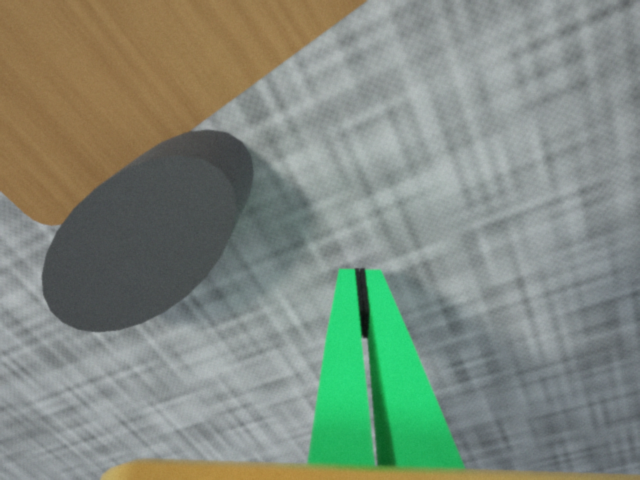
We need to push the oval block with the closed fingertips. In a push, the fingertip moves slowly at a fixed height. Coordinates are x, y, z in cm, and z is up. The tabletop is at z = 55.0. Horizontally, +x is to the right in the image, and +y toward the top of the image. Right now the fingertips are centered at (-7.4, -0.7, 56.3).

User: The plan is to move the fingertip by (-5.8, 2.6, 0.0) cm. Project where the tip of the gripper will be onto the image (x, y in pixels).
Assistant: (181, 209)

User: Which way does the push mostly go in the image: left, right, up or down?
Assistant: left

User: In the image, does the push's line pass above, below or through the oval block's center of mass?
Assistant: Above it

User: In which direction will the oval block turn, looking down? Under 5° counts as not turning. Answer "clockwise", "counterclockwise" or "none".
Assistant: counterclockwise
